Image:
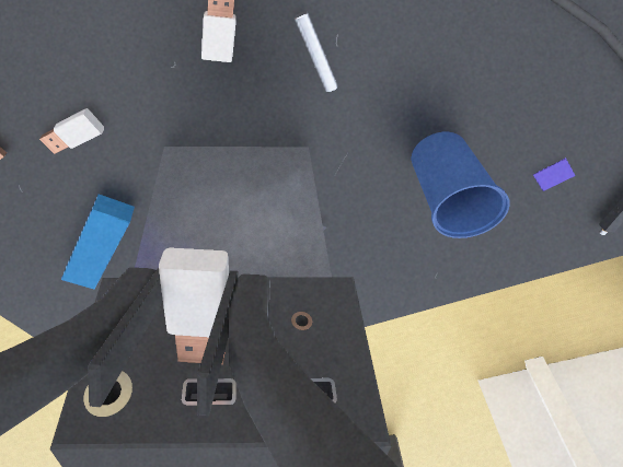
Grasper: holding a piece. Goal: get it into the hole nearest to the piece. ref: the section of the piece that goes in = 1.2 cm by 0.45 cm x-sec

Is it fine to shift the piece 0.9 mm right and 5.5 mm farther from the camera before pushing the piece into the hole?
No. That move goes the wrong way. Swing the piece's rear end 9° closer to the camera, pivoting on its tip. Twist it 5° counterclockwise, as seen from its rear end. Shift the piece 0.9 mm right and 5.5 mm closer to the camera. Then guide it straight in.
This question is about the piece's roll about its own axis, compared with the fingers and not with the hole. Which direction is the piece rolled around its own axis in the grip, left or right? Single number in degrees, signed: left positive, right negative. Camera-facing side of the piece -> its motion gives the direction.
0
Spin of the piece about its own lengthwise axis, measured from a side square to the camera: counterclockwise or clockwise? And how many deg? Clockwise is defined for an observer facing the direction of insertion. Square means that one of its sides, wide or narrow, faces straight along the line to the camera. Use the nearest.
clockwise, 14°
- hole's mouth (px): (209, 391)
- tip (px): (201, 356)
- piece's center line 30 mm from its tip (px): (194, 272)
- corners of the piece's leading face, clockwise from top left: (181, 347), (225, 350), (223, 365), (177, 362)
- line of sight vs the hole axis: 25°
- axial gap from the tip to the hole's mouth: 8.7 mm
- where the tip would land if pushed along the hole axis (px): (203, 372)
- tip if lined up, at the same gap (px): (207, 375)
